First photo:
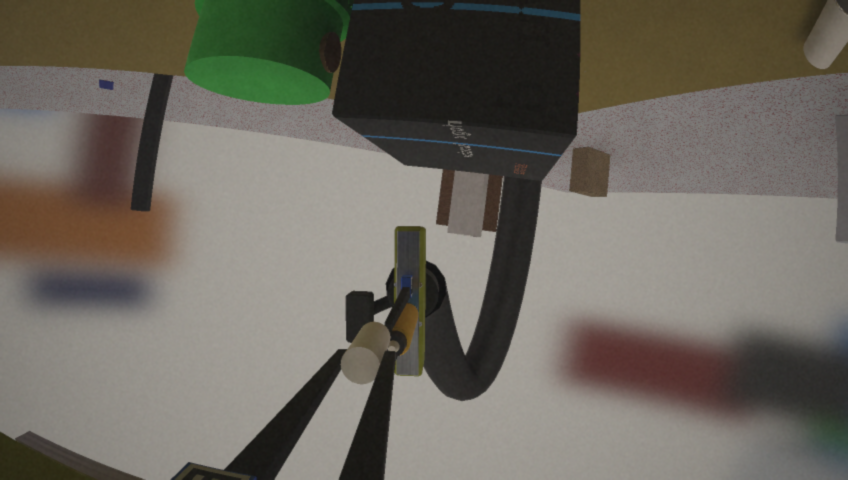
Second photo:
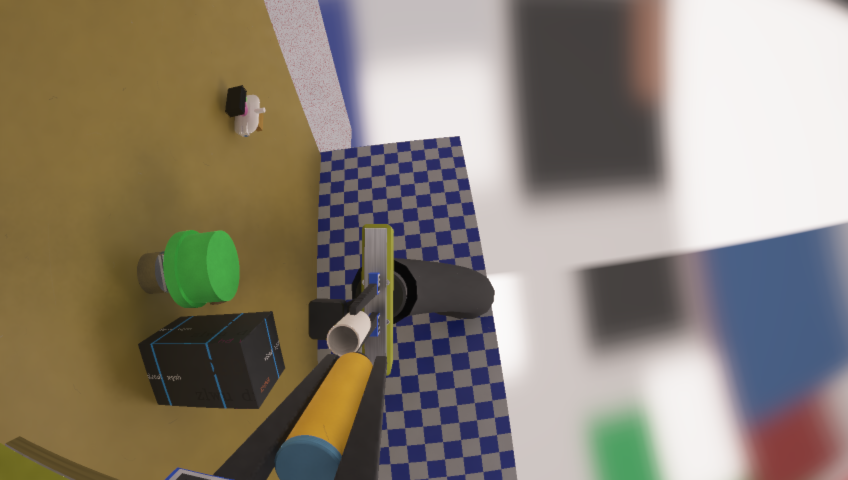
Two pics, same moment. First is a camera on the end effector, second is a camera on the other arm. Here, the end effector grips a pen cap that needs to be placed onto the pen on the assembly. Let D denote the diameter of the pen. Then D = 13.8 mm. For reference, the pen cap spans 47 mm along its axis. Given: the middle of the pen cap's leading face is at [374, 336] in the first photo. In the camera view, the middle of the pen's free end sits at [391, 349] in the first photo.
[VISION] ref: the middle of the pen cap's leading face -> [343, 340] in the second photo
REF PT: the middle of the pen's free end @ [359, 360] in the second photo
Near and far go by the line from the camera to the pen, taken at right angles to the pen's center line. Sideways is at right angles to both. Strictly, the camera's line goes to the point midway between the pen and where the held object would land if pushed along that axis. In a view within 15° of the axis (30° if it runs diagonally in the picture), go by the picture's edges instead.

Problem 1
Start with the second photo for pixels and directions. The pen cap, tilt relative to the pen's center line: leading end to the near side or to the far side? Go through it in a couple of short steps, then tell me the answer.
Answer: Leading end at [343, 340]
30 mm back along its center line: [352, 329]
If it were straight, that would be at [352, 327]
The difference has a component of 2.0 px to the far side
At about 1.74 px/mm, that's 2.0 / 1.74 = 1.1 mm
Its rear end leans asin(1.1 / 30) = 2° that way, so its leading end points to the near side
So: near side

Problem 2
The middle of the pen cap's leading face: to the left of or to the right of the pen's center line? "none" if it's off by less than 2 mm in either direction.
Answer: left

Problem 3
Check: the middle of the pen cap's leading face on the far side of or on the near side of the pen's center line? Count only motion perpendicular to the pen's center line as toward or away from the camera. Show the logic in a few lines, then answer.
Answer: Leading end at [343, 340], pen at [359, 360]
Gap along the axis ≈ 4.5 mm
Pushed straight on, it lands at [341, 343]
Its miss has a component of 6.4 px to the near side
Scale that way ≈ 2.0 px/mm
Offset = 6.4 / 2.0 = 3.2 mm
So: near side

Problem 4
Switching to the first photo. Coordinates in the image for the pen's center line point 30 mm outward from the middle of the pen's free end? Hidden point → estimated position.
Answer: [383, 368]

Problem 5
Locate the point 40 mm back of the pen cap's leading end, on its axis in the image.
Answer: [362, 360]

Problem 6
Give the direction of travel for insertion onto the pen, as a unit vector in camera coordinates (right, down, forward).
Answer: [0.05, -0.02, 1.00]

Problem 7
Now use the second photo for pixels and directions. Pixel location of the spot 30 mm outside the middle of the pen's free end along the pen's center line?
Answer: [366, 344]

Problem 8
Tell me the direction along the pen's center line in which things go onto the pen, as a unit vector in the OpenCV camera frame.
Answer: [0.01, 0.00, -1.00]

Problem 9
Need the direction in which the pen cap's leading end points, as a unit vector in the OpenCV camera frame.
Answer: [0.02, -0.04, -1.00]

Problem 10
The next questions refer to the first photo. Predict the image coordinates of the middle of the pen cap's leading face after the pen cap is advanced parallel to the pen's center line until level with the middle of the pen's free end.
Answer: [376, 334]

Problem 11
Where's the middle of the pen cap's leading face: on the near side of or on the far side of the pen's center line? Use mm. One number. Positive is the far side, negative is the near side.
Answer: -3.5

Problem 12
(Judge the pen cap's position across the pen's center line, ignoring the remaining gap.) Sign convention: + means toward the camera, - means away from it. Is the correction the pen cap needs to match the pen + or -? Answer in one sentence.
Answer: The correction is -.
